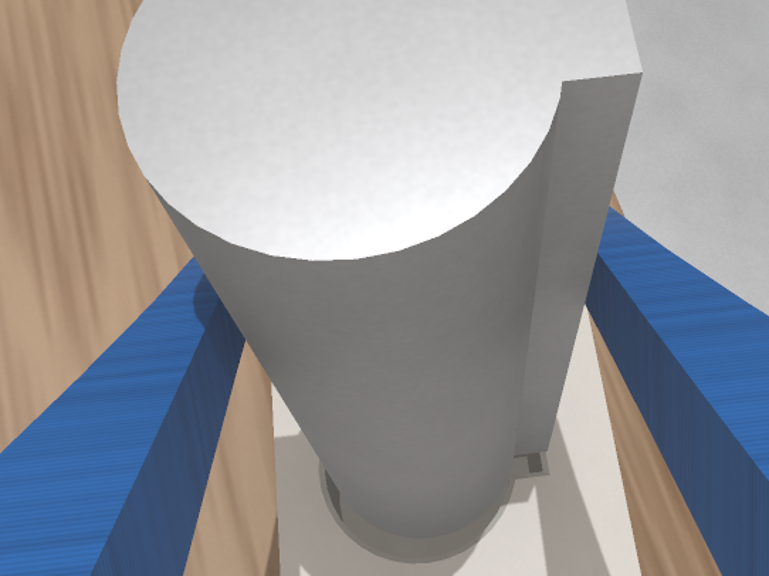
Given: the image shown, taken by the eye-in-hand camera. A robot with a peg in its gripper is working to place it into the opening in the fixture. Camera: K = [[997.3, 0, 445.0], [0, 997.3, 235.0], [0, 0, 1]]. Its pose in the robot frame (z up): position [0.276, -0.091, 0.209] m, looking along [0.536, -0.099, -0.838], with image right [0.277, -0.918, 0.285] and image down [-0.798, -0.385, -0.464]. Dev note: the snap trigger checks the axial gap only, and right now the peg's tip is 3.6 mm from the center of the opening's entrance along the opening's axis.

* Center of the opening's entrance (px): [417, 460]
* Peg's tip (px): [421, 442]
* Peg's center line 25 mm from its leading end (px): [413, 402]
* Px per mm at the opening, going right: 5.5
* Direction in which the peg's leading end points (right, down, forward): [0.03, 0.44, 0.90]
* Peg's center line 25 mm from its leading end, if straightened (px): [415, 399]
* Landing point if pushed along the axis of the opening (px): [422, 447]

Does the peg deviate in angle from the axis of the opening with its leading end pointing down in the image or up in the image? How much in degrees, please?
Up, 1 degree

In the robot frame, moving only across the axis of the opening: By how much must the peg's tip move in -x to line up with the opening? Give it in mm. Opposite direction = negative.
2.6

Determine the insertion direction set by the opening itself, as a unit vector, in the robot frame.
[0.12, -0.27, -0.95]

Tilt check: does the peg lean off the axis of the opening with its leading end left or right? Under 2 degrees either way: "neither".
neither

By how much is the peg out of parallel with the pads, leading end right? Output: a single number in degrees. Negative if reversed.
1

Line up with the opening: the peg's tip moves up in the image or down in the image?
Down

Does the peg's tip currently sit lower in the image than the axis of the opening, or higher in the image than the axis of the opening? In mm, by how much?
Higher, 2.5 mm

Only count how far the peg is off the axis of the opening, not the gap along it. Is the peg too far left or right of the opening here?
right

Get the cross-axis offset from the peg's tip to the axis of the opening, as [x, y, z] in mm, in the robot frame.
[-2.6, 0.0, -0.3]
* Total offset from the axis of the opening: 2.6 mm
